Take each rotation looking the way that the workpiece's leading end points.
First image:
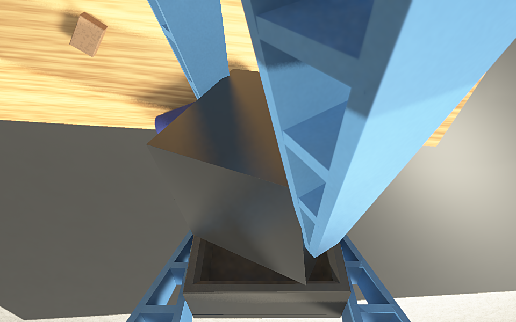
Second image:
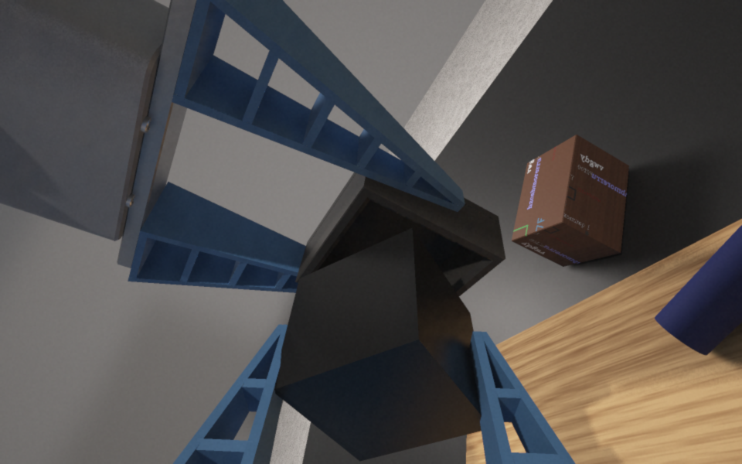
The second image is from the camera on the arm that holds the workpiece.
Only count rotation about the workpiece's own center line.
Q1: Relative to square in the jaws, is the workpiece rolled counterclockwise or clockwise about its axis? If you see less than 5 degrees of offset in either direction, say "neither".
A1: counterclockwise
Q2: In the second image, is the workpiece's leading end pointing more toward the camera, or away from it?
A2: away
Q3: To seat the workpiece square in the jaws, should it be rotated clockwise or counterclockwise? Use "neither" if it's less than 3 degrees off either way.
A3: clockwise
